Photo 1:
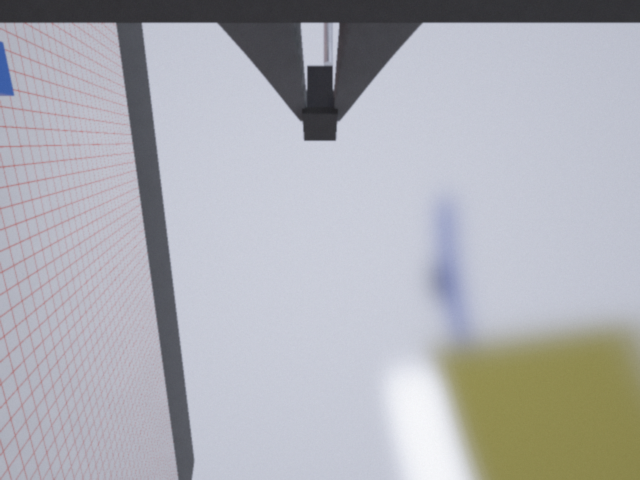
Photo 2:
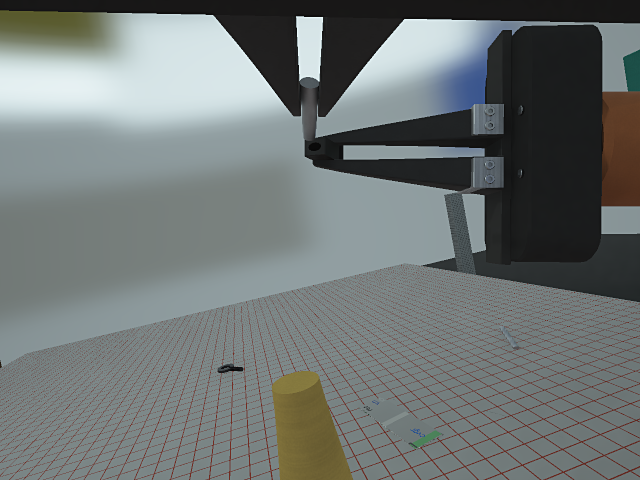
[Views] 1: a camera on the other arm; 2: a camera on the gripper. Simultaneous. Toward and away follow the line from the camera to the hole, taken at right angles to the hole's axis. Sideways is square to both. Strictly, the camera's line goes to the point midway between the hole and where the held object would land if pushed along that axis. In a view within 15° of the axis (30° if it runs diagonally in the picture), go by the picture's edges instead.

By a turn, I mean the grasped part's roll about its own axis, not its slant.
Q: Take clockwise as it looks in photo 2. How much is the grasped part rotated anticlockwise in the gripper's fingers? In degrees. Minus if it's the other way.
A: -6
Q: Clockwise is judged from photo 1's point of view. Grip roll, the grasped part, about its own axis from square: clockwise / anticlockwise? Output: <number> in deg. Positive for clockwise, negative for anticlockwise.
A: -6
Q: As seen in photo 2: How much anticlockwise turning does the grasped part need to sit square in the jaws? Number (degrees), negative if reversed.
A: +6
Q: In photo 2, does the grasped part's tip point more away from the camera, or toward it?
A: Away
